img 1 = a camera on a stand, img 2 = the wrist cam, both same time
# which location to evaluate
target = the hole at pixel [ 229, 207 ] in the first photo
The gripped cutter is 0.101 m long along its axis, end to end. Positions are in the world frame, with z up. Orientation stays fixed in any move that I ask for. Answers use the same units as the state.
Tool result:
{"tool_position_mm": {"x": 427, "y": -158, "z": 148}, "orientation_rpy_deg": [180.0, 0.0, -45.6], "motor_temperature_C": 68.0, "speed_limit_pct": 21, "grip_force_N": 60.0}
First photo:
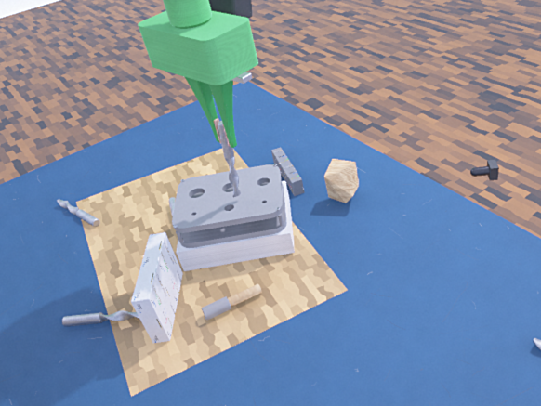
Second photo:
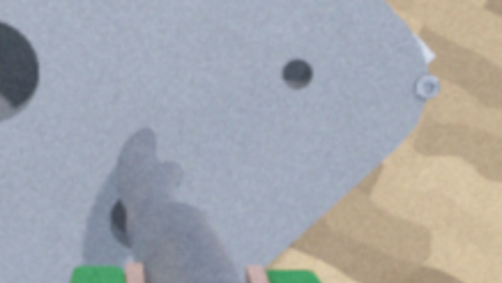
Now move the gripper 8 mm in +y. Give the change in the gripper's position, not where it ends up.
{"x": 0, "y": 8, "z": 0}
